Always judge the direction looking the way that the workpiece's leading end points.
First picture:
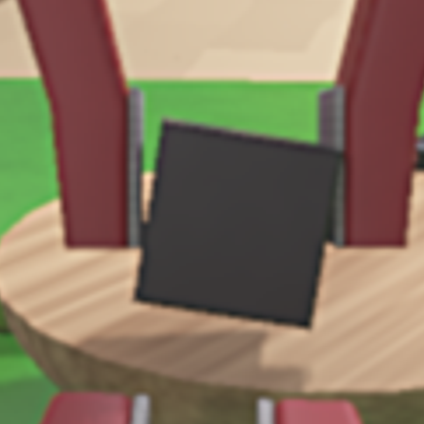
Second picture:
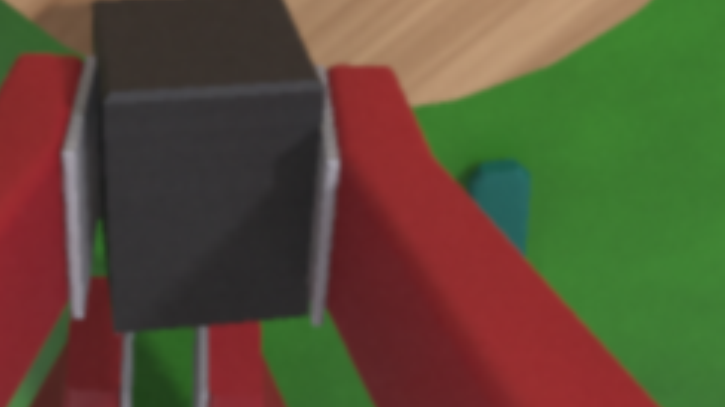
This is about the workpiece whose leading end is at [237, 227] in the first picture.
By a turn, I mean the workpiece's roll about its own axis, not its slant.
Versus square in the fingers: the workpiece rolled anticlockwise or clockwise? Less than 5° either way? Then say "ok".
anticlockwise

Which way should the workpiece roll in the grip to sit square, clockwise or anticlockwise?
clockwise
